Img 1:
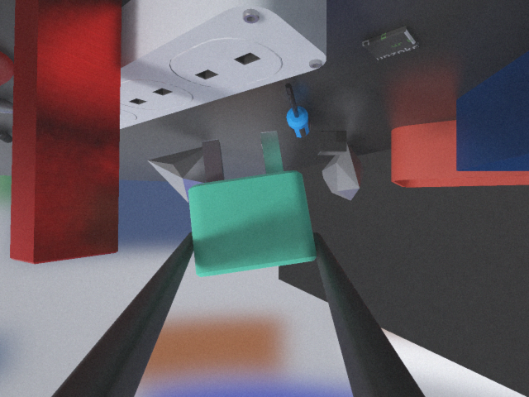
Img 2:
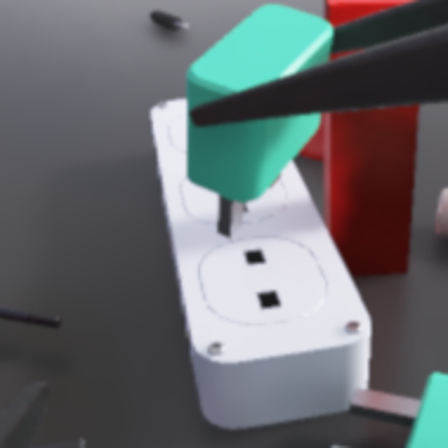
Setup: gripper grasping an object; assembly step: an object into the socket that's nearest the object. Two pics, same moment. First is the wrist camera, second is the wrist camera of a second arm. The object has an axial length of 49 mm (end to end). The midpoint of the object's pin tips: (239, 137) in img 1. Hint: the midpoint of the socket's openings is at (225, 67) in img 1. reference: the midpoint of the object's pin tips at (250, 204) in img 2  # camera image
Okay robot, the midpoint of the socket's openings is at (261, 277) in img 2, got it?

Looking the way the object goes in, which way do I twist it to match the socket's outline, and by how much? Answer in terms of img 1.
Counterclockwise, 38°
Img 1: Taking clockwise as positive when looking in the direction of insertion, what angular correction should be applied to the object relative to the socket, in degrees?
-38°
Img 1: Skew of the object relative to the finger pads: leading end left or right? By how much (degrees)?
left, 9 degrees
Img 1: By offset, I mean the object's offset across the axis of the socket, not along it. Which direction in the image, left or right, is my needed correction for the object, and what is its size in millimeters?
Left, 5.5 mm
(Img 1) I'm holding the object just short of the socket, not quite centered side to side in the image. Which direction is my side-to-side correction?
Leftward.
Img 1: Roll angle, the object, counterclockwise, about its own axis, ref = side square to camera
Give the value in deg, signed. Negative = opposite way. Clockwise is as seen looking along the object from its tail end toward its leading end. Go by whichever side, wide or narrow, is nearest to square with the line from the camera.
2
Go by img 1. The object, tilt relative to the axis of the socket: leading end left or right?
left
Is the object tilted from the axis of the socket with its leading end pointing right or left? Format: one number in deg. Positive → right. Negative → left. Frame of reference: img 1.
-7
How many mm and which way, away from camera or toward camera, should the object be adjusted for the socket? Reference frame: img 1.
1.5 mm away from the camera.
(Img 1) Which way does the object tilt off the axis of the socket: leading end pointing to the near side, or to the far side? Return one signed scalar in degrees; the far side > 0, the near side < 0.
13
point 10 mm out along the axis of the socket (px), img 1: (225, 93)
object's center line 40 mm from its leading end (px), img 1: (254, 242)
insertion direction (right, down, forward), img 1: [0.01, -1.00, 0.02]
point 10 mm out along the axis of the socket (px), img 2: (260, 248)
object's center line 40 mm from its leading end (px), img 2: (260, 78)
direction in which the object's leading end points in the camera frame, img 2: [-0.09, 0.64, 0.76]
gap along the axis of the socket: 27.1 mm
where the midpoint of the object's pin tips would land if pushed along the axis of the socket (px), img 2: (255, 288)
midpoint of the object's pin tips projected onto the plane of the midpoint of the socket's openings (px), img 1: (240, 66)
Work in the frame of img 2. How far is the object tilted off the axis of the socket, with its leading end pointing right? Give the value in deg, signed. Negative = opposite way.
-6
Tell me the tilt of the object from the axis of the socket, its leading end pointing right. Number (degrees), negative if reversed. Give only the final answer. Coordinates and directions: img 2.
-6
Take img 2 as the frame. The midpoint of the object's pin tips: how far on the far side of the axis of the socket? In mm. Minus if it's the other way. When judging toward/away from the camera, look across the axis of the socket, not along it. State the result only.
-5.4
